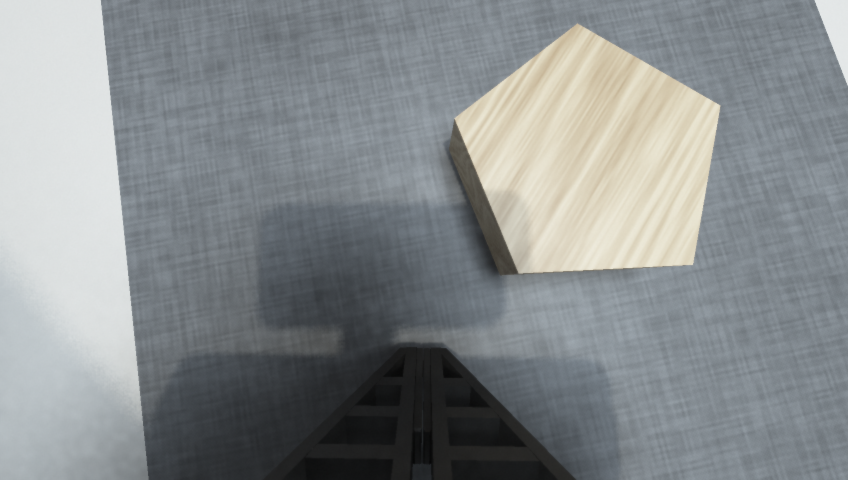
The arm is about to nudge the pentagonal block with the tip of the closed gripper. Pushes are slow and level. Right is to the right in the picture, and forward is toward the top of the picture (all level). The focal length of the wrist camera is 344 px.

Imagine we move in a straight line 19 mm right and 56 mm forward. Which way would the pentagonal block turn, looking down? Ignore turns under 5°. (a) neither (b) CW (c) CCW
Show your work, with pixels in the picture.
The push goes from (423, 361) to (491, 151).
In the picture, it goes mostly up.
The center of mass is at (574, 167). Projected to the push's height, it's at (567, 173).
The push's line passes left of the center of mass.
Pushing up, left of the center of mass, turns it clockwise.
Answer: b
